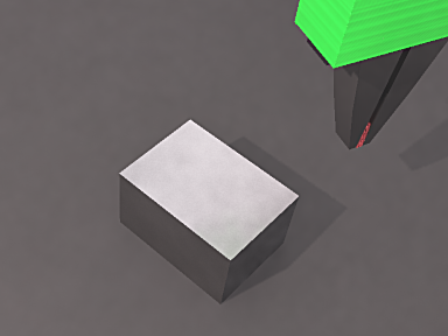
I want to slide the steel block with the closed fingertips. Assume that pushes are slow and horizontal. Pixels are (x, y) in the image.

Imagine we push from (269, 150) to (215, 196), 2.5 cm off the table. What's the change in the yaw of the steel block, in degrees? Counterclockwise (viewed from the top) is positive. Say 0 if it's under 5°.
0
